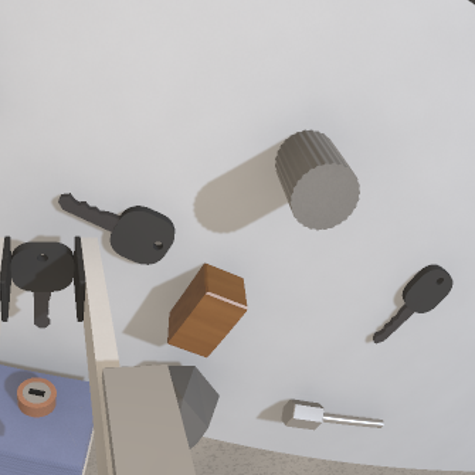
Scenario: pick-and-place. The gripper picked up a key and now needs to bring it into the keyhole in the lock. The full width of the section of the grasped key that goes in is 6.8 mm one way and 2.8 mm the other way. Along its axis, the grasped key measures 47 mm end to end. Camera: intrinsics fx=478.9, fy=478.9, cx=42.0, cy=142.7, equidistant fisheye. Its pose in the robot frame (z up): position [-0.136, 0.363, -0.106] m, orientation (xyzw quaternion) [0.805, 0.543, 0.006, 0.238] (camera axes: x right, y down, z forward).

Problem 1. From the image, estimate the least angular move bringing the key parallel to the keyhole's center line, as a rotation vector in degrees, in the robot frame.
[-3, -6, 2]
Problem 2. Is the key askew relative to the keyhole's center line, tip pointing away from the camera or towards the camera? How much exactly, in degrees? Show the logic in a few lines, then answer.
If it were straight, the key would be seen about 44° from end-on
It's seen about 37° from end-on
Its rear end leans 44 - 37 = 7° towards the camera, so its tip points away from the camera
=> 7° away
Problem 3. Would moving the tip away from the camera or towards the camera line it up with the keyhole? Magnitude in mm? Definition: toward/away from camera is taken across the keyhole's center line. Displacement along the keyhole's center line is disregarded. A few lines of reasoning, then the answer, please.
Tip at (42, 325), keyhole at (36, 392)
Gap along the axis ≈ 36.6 mm
Pushed straight in, it lands at (42, 379)
Its miss has a component of 13.4 px away from the camera
Scale that way ≈ 1.66 px/mm
Offset = 13.4 / 1.66 = 8.1 mm
=> 8.1 mm towards
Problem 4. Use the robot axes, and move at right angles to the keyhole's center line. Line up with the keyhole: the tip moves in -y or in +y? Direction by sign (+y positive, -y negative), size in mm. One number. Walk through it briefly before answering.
Move right ≈ -2.6 mm, along [0.41, 0.88, -0.26]
Move away from the camera ≈ -8.1 mm, along [-0.11, -0.23, -0.97]
y: -2.6 × 0.88 + -8.1 × -0.23 = -0.4 mm
=> -0.4
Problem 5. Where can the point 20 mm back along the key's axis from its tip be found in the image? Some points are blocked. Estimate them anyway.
(42, 295)
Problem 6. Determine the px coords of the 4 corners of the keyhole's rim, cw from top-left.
(29, 388), (45, 391), (43, 396), (27, 393)
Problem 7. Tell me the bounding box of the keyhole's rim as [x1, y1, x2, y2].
[27, 388, 45, 396]
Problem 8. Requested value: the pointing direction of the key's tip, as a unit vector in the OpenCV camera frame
[0.00, 0.86, 0.51]
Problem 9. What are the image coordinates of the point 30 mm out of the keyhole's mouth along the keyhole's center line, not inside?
(36, 350)
